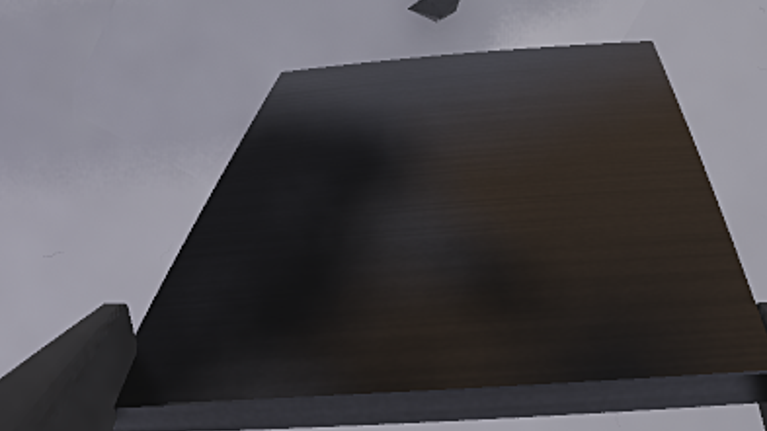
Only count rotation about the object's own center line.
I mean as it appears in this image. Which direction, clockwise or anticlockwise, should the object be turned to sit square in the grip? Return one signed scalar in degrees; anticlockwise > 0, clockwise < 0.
-6
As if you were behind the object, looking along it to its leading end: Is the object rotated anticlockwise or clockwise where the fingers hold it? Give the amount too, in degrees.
Anticlockwise, 6 degrees
